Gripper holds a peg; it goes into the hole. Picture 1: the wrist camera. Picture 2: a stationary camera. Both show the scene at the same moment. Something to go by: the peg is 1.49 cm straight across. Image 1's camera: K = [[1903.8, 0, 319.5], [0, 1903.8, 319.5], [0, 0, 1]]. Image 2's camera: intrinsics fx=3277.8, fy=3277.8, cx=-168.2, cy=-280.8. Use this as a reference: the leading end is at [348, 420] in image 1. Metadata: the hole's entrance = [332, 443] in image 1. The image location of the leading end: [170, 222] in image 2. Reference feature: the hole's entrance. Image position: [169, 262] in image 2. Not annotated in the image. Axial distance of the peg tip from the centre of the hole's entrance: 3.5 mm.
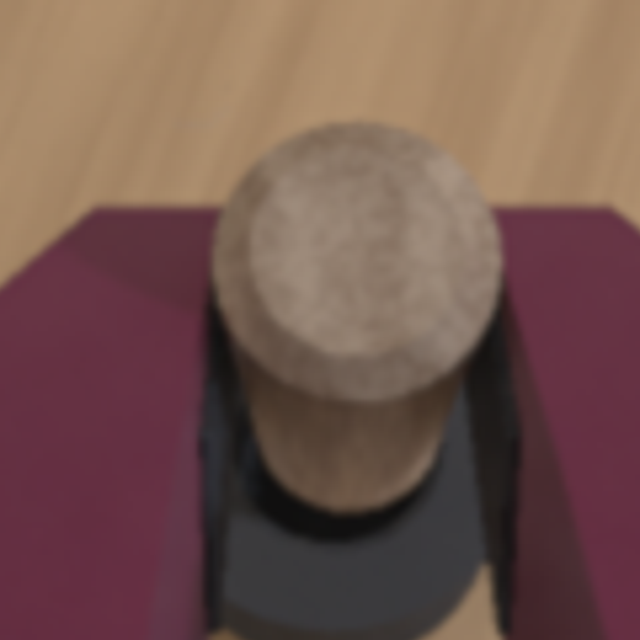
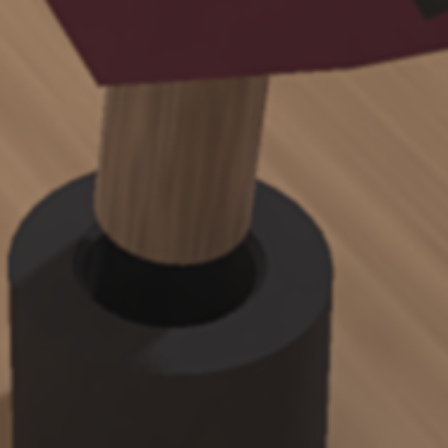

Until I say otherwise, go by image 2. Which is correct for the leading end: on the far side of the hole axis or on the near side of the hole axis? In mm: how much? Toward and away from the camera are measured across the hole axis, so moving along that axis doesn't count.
1.7 mm to the far side

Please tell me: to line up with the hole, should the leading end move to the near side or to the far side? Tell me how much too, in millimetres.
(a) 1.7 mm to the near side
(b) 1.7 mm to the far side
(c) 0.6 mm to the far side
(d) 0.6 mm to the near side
a

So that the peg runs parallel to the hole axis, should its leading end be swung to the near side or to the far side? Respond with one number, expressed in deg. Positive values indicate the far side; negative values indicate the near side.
-4

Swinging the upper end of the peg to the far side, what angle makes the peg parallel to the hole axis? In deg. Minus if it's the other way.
4
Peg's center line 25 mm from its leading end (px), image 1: [351, 367]
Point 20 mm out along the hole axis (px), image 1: [334, 376]
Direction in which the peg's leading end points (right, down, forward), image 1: [0.01, 0.20, 0.98]
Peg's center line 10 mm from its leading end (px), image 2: [179, 146]
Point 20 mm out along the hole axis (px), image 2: [170, 96]
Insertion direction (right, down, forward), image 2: [0.05, 0.86, 0.52]
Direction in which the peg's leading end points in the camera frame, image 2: [-0.02, 0.81, 0.59]
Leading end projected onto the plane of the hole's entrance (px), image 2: [170, 251]
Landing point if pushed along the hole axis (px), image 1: [348, 431]
